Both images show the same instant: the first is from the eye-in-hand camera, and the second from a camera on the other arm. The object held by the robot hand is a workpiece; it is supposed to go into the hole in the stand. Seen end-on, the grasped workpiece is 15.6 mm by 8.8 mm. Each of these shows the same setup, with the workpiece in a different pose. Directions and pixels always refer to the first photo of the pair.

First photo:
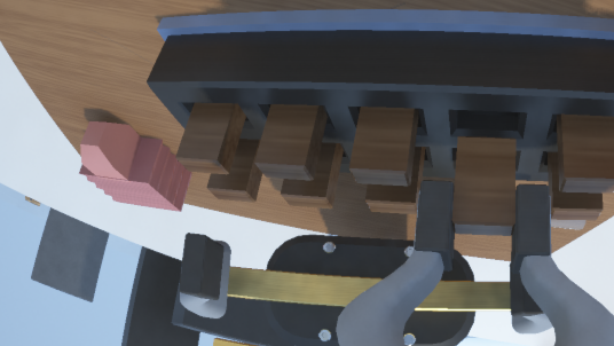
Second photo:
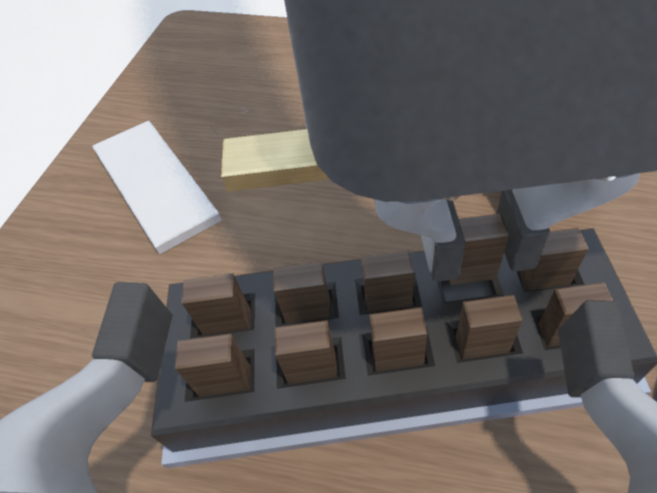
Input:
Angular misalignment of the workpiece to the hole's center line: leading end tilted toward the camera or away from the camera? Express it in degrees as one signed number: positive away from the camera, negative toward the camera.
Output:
0
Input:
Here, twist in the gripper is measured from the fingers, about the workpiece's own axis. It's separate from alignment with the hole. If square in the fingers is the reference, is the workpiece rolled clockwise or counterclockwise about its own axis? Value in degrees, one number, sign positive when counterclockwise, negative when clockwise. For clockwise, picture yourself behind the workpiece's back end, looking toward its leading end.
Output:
0
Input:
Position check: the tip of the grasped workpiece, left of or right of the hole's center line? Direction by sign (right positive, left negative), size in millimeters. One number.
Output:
0
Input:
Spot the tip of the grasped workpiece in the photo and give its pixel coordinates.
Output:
(486, 143)
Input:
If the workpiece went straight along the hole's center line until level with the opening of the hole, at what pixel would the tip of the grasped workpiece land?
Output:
(487, 125)

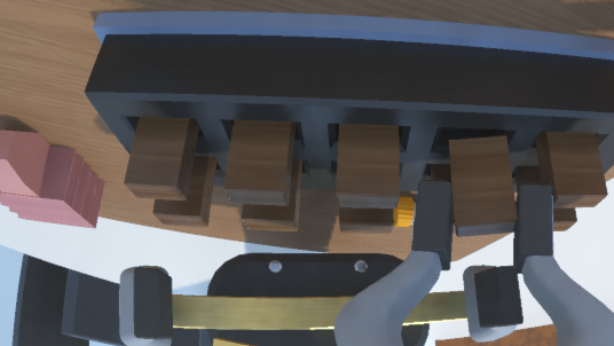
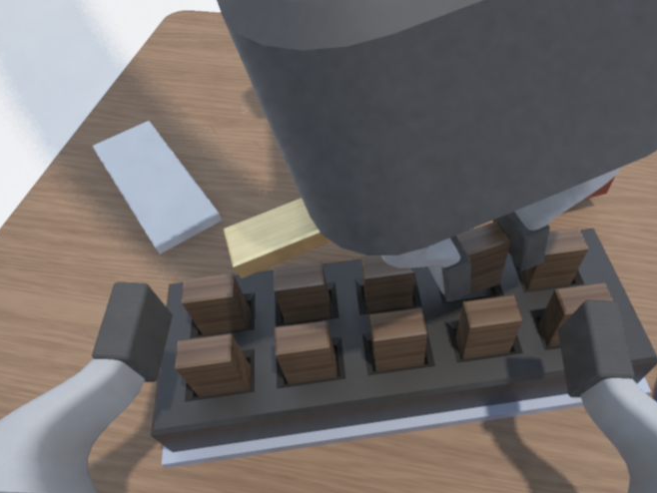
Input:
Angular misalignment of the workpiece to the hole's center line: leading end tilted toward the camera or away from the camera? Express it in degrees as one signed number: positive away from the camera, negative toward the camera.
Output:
2
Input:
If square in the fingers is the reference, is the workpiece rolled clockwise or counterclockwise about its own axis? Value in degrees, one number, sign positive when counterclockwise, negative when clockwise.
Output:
0
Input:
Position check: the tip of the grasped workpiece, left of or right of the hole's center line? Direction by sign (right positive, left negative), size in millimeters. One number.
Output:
1
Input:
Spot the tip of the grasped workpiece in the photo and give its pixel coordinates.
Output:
(477, 144)
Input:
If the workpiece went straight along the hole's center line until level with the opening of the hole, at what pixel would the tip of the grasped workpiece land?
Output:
(477, 143)
